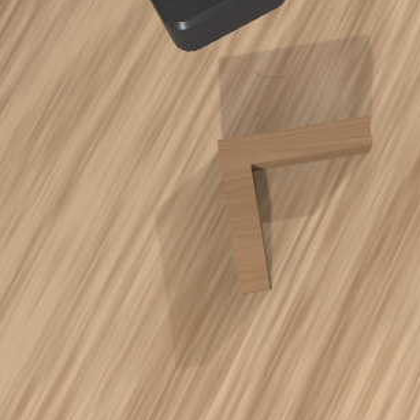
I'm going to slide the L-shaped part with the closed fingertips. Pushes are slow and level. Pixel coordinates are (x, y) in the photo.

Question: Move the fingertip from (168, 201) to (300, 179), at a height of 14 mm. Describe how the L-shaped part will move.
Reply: It slides along with almost no turn.
